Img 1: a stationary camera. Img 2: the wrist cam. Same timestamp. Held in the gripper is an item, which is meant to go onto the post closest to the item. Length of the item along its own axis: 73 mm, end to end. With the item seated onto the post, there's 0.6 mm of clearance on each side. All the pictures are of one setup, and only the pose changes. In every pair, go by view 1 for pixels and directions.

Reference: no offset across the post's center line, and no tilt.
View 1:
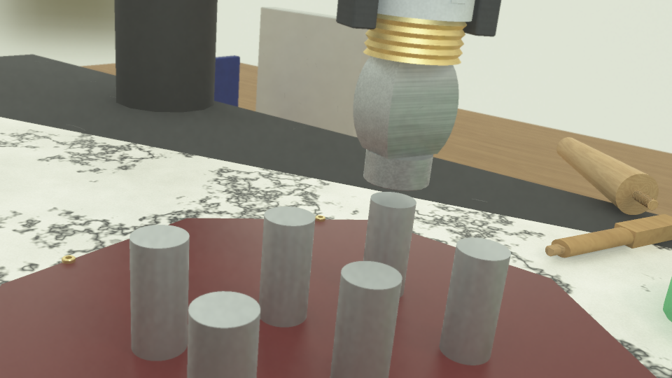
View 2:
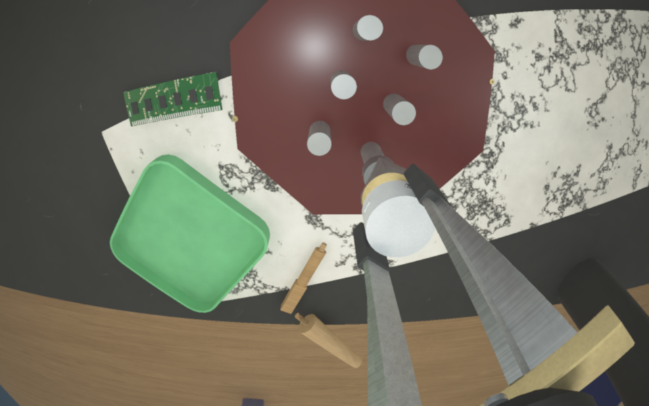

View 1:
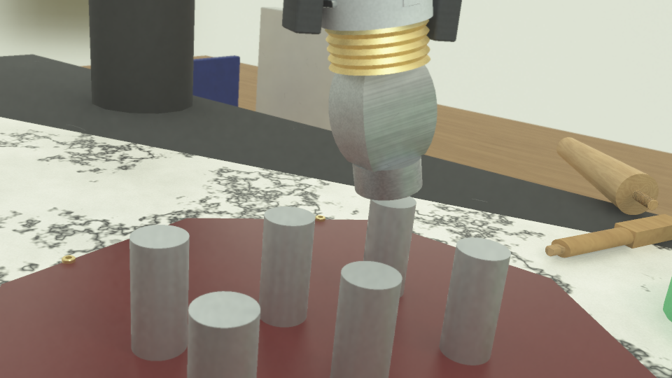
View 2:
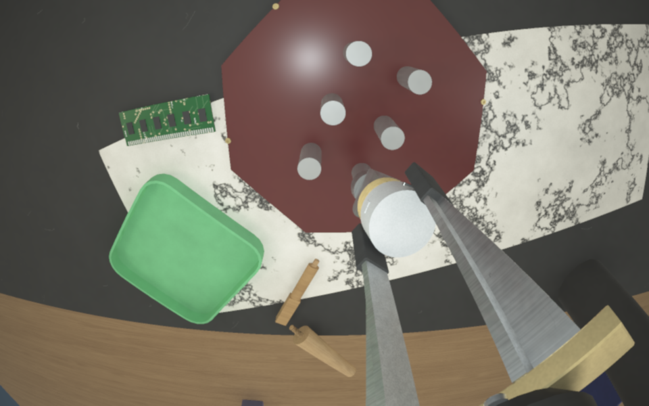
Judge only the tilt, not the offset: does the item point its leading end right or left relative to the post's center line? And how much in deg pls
10° right
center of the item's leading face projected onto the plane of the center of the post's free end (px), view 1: [386, 204]

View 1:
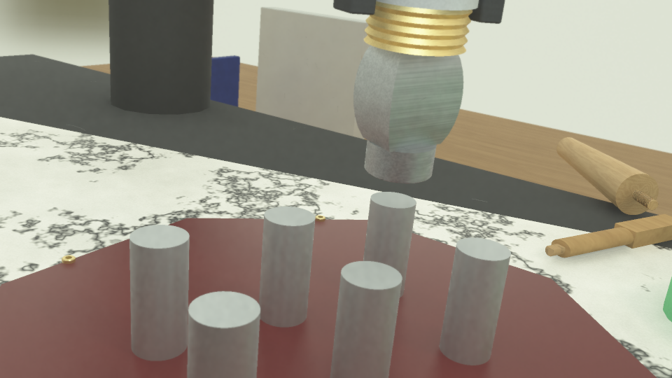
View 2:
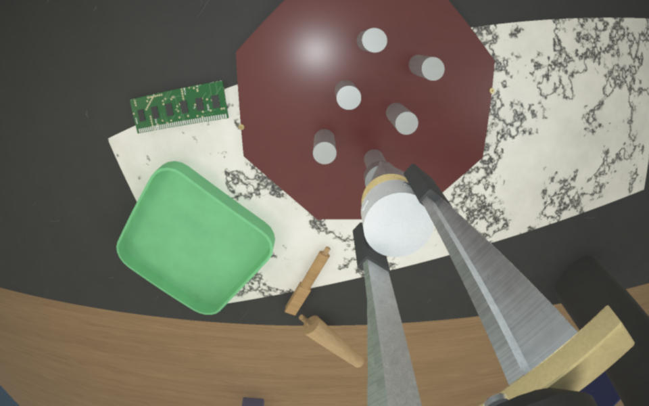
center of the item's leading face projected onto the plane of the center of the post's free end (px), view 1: [393, 204]
